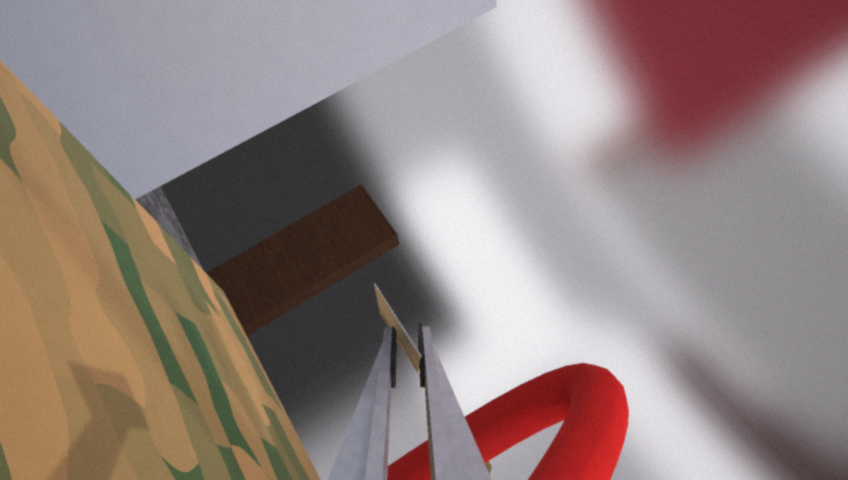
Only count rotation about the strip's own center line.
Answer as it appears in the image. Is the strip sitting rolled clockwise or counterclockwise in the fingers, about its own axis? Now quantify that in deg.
Counterclockwise, 32 degrees
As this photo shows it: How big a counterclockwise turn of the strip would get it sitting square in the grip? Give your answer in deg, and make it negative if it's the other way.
-32
